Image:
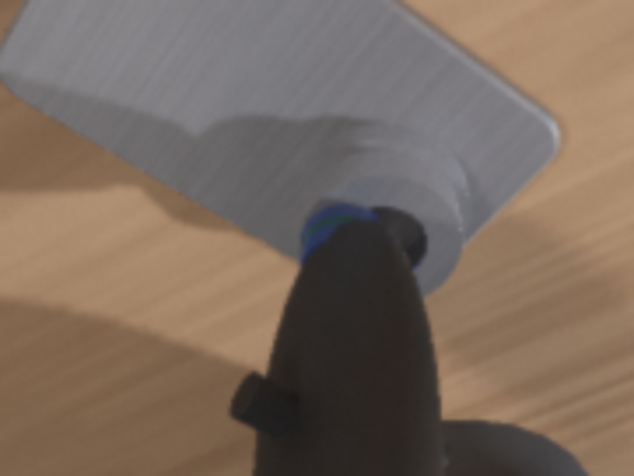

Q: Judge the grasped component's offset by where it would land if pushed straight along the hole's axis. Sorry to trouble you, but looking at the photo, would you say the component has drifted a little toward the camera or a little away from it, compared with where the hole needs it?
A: toward
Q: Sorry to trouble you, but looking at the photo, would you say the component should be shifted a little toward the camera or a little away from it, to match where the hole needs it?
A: away
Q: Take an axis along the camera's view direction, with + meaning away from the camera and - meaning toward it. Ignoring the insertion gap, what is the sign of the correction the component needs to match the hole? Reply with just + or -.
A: +
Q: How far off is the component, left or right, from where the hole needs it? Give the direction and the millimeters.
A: 5.9 mm left
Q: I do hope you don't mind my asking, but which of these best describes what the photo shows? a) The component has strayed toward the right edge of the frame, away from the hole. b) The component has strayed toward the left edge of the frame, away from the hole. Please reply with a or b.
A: b
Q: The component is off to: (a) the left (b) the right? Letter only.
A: a
